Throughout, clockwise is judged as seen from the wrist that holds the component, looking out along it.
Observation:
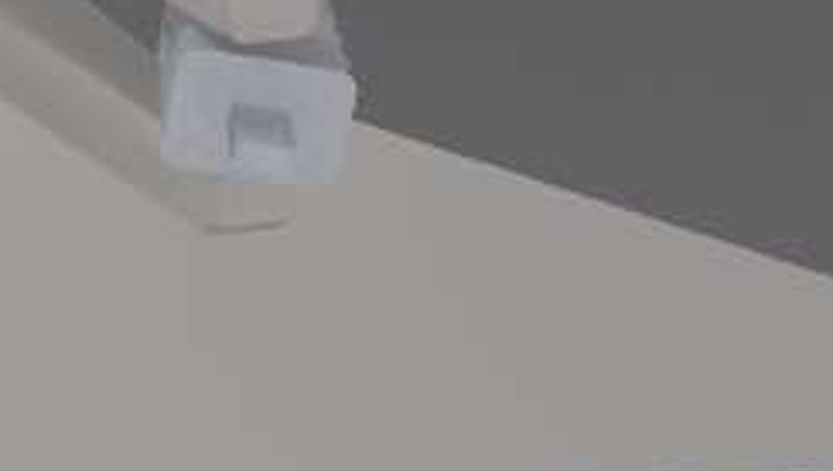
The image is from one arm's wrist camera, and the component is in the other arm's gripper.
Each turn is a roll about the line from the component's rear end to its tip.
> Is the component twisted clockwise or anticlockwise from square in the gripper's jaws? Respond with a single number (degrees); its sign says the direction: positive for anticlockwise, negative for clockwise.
+7
